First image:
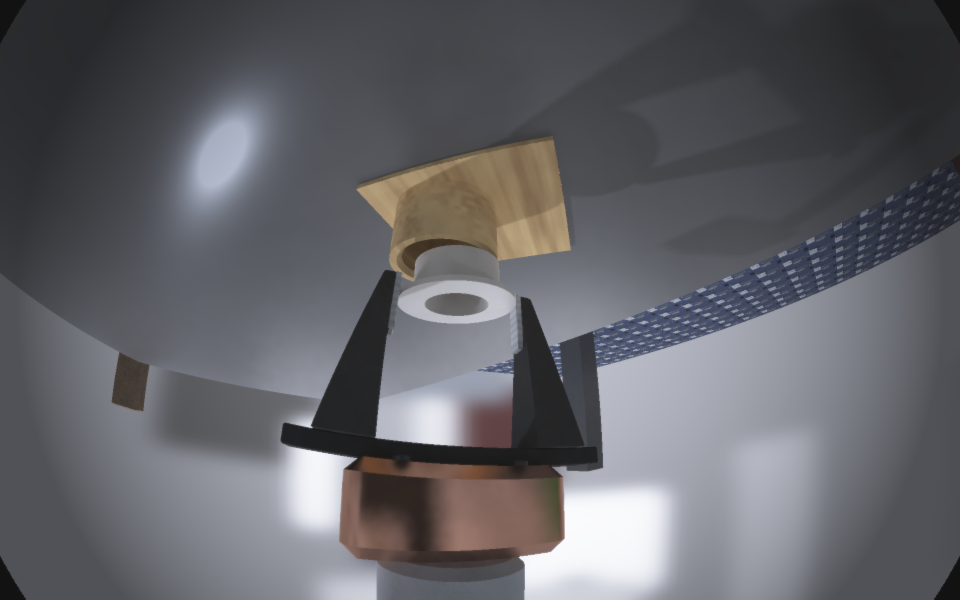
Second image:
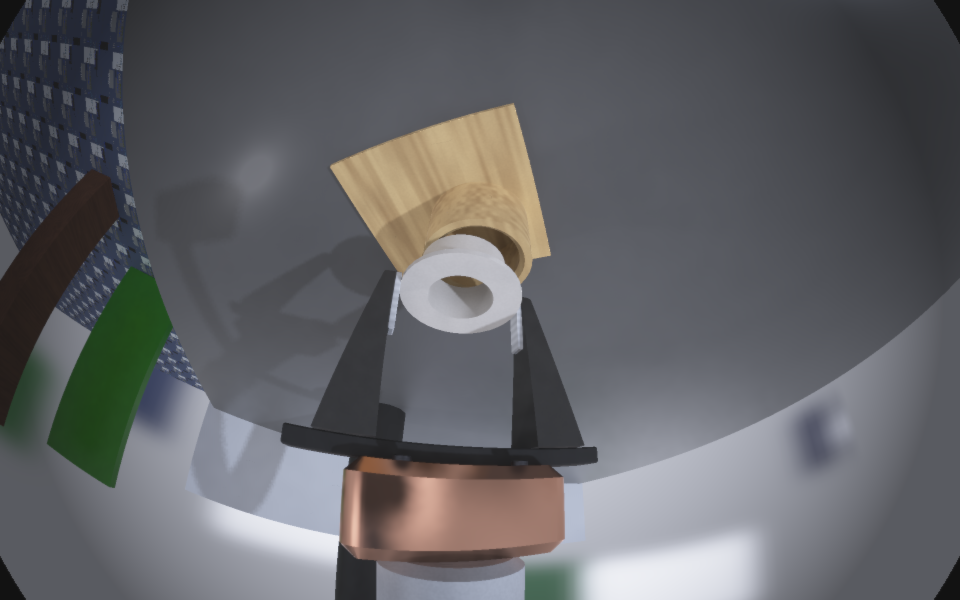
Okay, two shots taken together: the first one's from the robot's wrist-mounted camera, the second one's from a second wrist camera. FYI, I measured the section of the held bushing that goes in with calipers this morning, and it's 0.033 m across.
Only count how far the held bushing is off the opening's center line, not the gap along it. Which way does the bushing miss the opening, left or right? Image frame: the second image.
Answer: left
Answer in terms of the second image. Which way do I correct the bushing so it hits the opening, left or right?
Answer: right
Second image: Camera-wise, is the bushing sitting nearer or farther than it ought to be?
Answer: farther
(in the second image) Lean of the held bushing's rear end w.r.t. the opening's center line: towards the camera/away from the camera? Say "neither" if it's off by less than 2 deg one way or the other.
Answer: neither
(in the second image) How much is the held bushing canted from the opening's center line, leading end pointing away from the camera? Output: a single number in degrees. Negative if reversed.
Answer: +1
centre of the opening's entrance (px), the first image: [443, 264]
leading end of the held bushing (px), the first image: [457, 266]
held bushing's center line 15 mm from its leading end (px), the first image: [456, 302]
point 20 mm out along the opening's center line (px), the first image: [441, 311]
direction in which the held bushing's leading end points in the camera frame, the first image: [-0.02, -0.93, 0.37]
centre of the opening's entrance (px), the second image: [477, 262]
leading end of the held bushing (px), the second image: [463, 267]
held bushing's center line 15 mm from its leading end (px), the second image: [460, 295]
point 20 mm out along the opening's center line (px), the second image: [475, 302]
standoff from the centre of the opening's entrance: 1.7 mm
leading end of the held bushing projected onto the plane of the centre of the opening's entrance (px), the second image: [463, 264]
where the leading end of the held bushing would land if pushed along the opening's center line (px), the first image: [457, 262]
